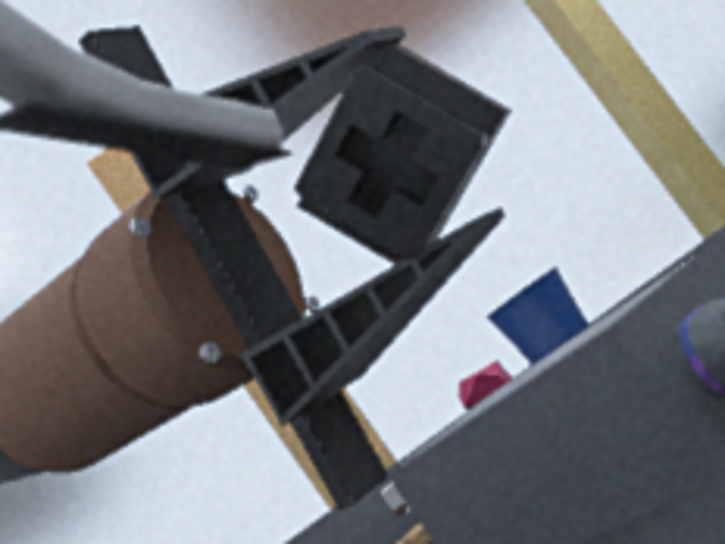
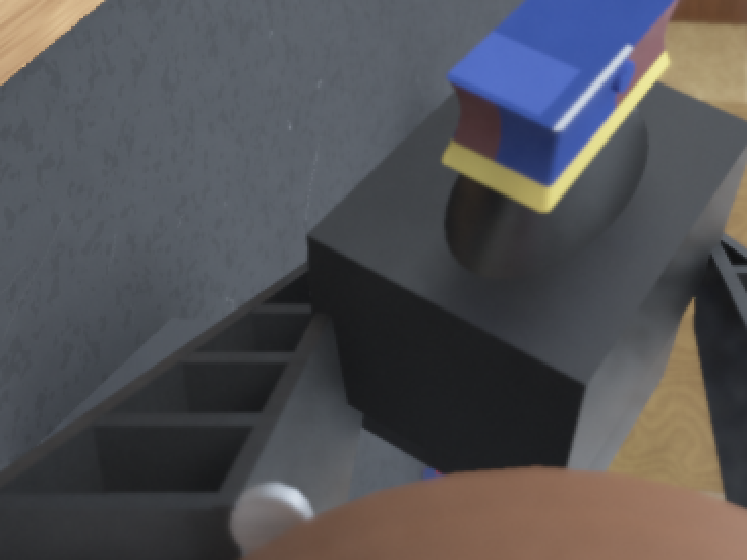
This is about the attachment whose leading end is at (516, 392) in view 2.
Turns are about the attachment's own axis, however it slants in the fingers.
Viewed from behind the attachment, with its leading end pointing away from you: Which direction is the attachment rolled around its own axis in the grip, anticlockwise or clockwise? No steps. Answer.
clockwise
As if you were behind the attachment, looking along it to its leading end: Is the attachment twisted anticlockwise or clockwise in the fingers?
clockwise
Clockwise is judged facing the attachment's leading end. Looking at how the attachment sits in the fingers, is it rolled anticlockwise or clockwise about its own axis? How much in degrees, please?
anticlockwise, 30°
